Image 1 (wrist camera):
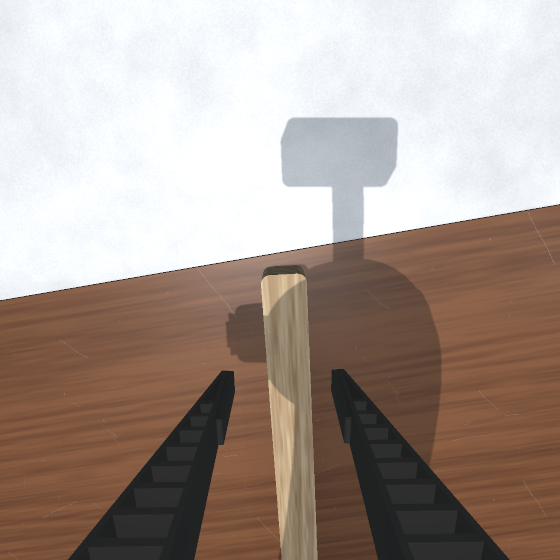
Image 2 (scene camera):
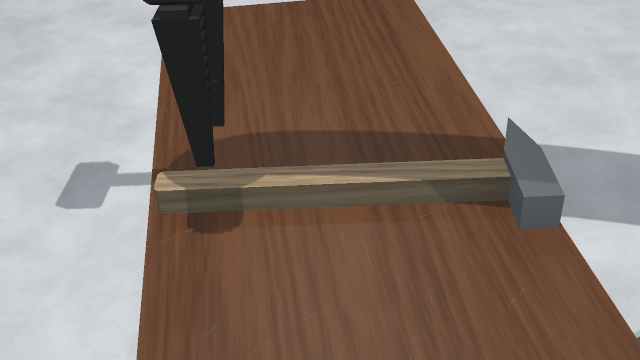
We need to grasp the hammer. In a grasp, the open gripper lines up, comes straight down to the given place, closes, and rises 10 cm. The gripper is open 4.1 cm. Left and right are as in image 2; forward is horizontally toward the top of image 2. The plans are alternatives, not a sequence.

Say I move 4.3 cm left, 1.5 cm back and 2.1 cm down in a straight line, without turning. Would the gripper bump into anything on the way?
No

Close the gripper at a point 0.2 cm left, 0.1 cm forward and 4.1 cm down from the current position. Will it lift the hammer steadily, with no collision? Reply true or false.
false

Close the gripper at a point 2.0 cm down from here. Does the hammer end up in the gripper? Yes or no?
No

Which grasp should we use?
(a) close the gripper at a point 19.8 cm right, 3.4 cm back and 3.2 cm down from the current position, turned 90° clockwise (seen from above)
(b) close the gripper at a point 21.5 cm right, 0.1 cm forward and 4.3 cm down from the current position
(a)

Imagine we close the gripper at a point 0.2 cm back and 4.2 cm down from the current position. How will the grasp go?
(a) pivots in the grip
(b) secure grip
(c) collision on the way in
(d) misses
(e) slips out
a

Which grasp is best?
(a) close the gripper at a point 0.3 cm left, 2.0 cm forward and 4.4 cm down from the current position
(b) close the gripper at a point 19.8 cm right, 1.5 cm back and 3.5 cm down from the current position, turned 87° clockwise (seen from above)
(b)

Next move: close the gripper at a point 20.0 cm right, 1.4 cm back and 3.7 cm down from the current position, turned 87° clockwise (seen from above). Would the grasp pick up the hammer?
Yes.

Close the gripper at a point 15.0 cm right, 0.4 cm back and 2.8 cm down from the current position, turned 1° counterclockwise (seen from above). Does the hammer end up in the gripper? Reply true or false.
false

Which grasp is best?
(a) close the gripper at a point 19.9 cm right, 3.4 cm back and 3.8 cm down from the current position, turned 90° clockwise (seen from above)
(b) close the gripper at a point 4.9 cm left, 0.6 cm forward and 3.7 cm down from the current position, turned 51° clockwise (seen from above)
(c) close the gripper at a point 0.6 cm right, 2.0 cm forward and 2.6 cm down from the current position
(a)

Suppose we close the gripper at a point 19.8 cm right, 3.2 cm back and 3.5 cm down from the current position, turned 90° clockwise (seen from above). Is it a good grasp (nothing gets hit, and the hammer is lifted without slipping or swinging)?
Yes

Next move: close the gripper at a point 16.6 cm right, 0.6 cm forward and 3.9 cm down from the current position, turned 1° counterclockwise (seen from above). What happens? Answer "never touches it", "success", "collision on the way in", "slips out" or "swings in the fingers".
success
